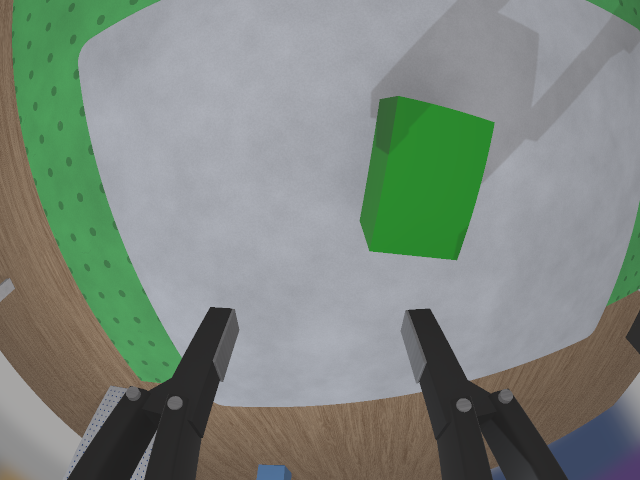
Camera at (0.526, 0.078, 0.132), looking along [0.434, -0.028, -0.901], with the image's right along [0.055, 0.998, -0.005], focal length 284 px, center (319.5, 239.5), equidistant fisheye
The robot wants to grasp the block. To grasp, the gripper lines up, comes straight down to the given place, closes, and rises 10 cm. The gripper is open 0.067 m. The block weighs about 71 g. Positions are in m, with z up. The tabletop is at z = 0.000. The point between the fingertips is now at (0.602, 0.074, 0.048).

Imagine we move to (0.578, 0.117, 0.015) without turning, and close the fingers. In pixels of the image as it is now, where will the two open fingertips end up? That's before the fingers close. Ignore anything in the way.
(338, 225) and (472, 228)

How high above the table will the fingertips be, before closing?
0.015 m

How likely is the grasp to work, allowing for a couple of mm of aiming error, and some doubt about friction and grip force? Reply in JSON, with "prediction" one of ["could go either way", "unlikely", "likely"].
{"prediction": "likely"}
